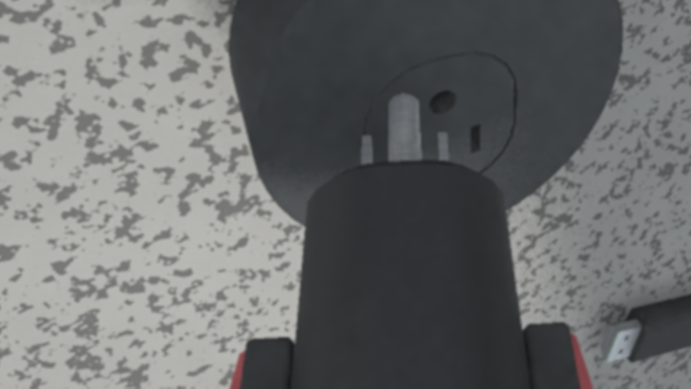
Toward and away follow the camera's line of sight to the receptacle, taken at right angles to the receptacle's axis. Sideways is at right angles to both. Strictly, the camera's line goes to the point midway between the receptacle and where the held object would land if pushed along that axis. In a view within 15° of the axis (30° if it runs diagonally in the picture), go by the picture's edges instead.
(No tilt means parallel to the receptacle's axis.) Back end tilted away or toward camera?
away

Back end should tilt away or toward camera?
toward

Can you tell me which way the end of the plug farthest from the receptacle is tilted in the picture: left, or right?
Left

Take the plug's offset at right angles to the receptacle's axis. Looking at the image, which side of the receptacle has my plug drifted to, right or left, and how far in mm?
Left, 5.7 mm

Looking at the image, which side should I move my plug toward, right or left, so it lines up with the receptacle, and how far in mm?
Right, 5.7 mm

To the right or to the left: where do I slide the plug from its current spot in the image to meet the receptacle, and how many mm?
To the right, 5.7 mm

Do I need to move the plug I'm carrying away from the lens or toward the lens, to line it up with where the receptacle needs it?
I need to move it away from the lens.

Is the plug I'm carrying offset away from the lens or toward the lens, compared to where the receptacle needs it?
It's offset toward the lens.
